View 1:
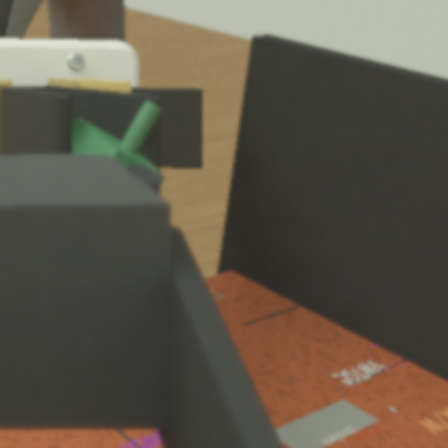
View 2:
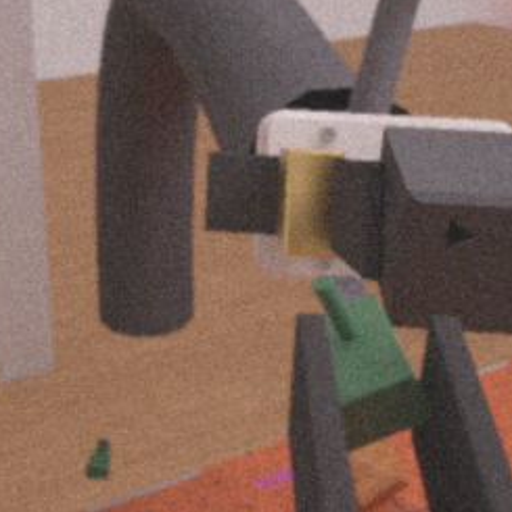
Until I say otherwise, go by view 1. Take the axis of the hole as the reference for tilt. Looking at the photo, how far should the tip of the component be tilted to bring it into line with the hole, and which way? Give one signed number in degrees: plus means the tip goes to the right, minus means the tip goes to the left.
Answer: -2°

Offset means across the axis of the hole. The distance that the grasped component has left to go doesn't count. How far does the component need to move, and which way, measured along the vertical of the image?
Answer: 1.6 mm toward the top

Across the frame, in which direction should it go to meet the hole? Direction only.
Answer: left

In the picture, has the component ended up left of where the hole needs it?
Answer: No

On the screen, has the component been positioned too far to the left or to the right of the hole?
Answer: It has been positioned too far to the right.
